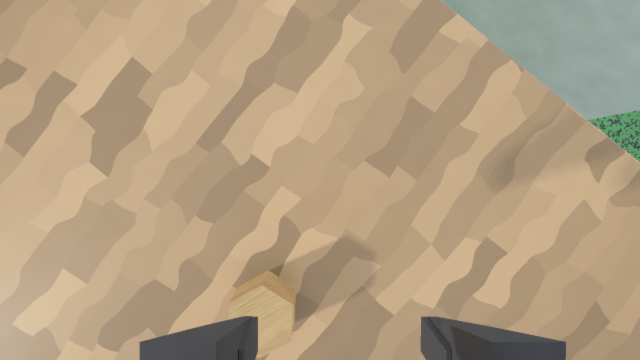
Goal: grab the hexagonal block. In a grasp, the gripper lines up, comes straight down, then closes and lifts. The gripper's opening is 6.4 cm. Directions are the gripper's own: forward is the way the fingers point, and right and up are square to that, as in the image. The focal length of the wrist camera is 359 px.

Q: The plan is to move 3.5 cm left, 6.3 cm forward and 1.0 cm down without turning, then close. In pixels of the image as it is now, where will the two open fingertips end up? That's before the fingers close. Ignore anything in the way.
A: (214, 301) and (326, 301)

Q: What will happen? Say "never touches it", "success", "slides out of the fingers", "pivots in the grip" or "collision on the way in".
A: success
